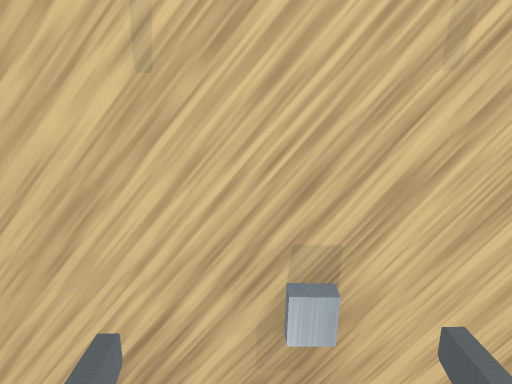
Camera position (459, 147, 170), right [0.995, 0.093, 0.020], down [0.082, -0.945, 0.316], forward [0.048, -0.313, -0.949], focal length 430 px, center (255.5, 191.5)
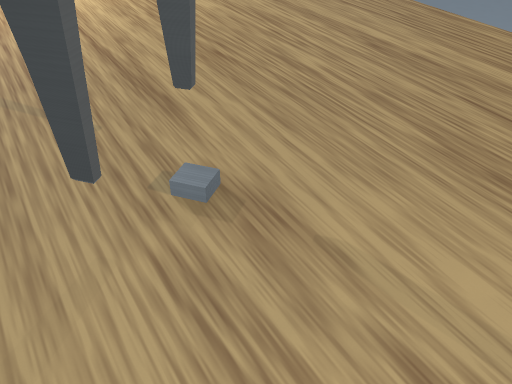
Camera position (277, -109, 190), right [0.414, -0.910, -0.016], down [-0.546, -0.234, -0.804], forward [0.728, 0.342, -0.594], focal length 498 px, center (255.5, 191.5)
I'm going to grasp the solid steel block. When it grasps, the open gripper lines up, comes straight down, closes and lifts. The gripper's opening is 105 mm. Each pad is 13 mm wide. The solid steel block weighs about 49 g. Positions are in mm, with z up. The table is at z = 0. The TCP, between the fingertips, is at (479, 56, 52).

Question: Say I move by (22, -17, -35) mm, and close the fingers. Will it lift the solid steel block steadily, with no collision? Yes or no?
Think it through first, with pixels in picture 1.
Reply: Open fingertips: (197, 329) and (445, 324)
Their height above the table: 17 mm
Way in: clear.
Between the pads: nothing. They close 5 mm short of it.
Answer: No

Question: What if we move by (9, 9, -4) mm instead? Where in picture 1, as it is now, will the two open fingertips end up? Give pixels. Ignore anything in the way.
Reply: (151, 319) and (467, 313)
